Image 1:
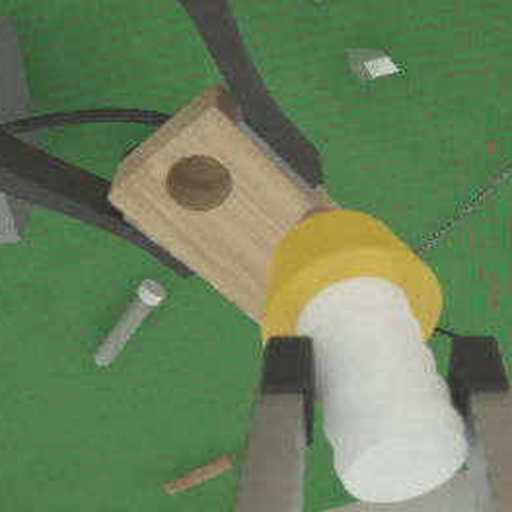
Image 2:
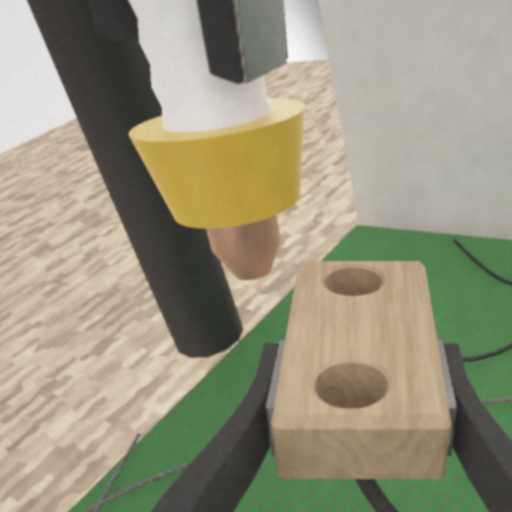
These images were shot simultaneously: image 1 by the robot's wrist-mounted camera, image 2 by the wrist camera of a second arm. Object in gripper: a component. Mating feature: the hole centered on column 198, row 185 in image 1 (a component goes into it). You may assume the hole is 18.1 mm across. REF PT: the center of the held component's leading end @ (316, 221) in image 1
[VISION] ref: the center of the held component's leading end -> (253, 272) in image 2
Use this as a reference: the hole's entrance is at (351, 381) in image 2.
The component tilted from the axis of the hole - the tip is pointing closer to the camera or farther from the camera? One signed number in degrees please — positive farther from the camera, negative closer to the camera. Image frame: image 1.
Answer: 1
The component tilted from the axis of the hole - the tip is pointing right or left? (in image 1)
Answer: Left
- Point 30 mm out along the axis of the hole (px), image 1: (189, 254)
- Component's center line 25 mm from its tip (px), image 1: (340, 286)
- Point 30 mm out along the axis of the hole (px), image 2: (349, 272)
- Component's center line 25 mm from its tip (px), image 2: (230, 170)
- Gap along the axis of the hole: 20.1 mm
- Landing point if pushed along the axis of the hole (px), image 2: (261, 339)
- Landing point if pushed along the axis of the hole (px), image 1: (311, 178)
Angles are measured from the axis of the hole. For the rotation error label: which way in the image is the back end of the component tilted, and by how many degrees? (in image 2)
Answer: Left, 6°
